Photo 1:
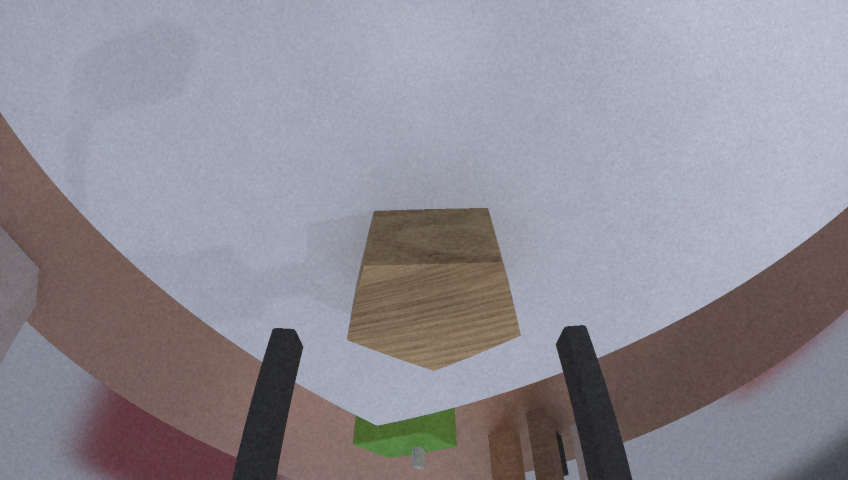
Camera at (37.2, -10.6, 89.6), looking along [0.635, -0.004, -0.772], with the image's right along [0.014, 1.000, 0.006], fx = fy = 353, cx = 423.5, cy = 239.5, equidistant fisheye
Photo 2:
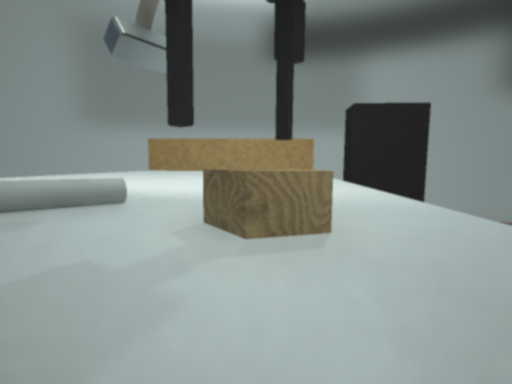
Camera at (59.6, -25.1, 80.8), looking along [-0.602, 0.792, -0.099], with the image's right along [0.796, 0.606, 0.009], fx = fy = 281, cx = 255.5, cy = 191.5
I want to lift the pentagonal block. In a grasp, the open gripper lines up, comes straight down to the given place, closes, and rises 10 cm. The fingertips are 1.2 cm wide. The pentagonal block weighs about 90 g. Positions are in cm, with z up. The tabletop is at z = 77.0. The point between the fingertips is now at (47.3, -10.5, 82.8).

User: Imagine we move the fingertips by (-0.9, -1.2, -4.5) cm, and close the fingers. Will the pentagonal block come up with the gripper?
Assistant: Yes.

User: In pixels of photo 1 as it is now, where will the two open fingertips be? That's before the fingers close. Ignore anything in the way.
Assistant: (293, 238) and (507, 237)

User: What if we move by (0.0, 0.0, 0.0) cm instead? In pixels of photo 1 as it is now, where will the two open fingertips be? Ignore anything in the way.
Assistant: (301, 337) and (559, 334)

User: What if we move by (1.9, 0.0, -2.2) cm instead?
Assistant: (323, 322) and (534, 320)

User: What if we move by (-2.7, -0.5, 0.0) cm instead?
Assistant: (263, 283) and (566, 282)

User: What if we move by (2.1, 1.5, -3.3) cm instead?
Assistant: (360, 304) and (559, 300)

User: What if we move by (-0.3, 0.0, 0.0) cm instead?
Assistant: (298, 331) and (561, 329)

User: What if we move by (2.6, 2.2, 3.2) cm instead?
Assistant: (364, 451) and (609, 432)

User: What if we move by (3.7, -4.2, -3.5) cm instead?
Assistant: (260, 318) and (438, 323)

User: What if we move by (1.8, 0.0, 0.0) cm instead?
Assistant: (313, 363) and (546, 360)
